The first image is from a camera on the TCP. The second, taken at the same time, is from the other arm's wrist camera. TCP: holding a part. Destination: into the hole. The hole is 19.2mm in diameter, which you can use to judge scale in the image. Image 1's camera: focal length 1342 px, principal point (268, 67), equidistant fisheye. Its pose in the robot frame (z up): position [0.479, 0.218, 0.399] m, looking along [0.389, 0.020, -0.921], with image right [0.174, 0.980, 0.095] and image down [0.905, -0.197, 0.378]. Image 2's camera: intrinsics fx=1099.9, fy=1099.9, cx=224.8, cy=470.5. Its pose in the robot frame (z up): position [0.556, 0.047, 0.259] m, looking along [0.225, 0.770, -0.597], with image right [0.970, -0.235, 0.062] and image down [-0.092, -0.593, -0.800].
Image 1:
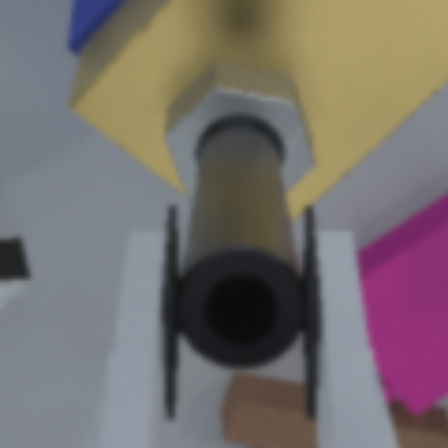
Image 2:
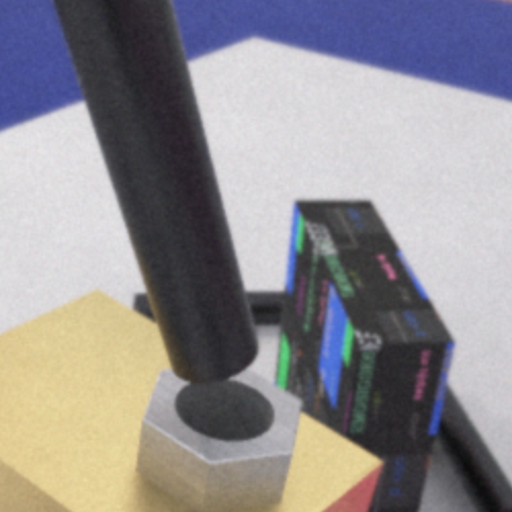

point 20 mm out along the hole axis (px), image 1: (240, 205)
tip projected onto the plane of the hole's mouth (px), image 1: (239, 138)
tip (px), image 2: (214, 355)
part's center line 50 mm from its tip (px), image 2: (138, 92)
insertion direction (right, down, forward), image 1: [-0.02, -0.46, 0.89]
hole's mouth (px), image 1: (240, 153)
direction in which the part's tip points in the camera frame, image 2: [0.22, 0.73, 0.65]
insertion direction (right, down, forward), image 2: [-0.15, 0.75, 0.65]
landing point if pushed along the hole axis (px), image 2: (205, 407)
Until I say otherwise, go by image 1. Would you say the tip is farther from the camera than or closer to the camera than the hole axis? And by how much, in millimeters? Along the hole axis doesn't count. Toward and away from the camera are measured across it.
closer, 4 mm
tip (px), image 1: (239, 168)
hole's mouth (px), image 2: (224, 408)
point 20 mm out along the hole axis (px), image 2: (241, 320)
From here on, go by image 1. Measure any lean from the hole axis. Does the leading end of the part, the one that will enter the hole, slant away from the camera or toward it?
away
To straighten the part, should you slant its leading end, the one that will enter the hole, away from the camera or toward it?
toward
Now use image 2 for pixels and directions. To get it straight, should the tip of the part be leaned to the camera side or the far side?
Lean it 3° to the camera side.
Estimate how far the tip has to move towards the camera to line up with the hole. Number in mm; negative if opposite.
-1
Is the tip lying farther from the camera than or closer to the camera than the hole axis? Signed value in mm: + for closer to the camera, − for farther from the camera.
+1
